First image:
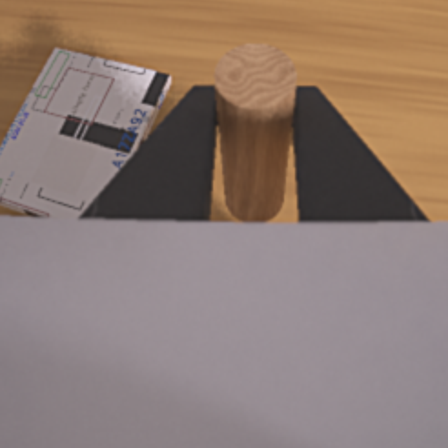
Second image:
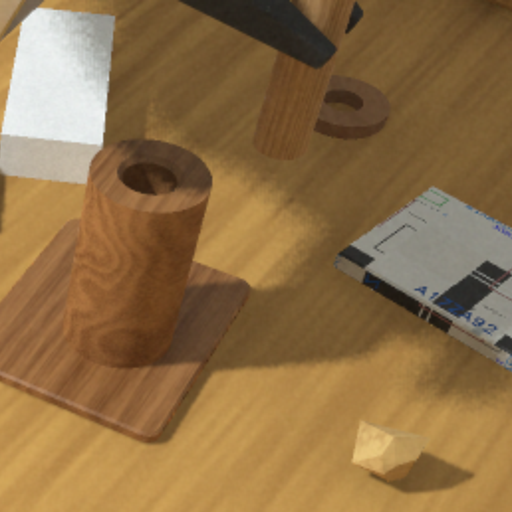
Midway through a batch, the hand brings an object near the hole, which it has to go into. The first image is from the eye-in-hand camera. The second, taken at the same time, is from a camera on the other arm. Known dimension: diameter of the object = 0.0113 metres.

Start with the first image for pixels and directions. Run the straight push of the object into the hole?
Not yet. Move the object 16 mm right and 20 mm toward the camera. Then slide it straight in.
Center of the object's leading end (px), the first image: (254, 197)
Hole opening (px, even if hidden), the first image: (319, 320)
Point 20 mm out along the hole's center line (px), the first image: (332, 290)
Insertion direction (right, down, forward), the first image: [-0.03, 0.52, 0.85]
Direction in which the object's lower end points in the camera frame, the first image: [-0.03, 0.52, 0.85]
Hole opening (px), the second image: (150, 174)
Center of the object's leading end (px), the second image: (279, 144)
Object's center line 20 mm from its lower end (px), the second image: (305, 58)
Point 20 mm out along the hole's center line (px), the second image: (168, 93)
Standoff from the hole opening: 9 mm
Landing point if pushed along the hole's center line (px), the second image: (269, 179)
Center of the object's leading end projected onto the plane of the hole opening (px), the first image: (254, 216)
